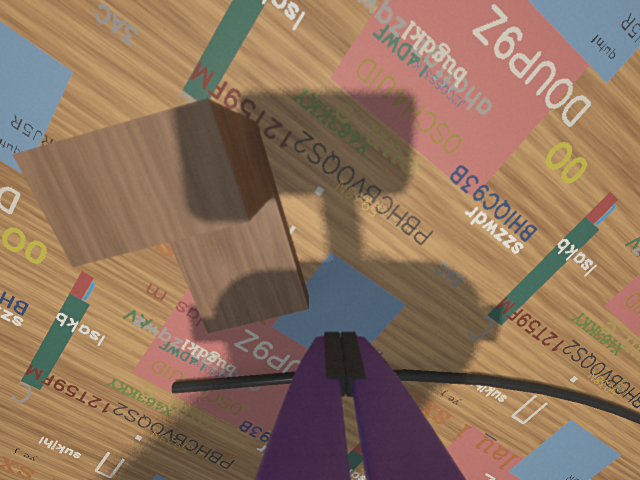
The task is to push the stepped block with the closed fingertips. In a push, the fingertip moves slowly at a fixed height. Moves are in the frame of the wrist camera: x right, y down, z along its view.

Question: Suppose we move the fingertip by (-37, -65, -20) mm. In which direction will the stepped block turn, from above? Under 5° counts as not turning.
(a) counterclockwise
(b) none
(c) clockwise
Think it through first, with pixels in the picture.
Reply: The push goes from (339, 340) to (226, 154).
In the picture, it goes mostly up.
The center of mass is at (205, 207). Projected to the push's height, it's at (200, 210).
The push's line passes right of the center of mass.
Pushing up, right of the center of mass, turns it counterclockwise.
Answer: a

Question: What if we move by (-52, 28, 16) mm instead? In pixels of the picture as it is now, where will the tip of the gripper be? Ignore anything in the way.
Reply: (219, 391)

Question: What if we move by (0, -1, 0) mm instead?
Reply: (339, 336)

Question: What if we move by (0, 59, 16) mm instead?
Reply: (337, 464)

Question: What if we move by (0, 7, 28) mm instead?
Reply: (335, 335)

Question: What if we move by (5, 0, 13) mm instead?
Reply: (350, 330)

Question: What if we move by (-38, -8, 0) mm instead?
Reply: (242, 318)

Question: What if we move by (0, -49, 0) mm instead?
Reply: (339, 213)
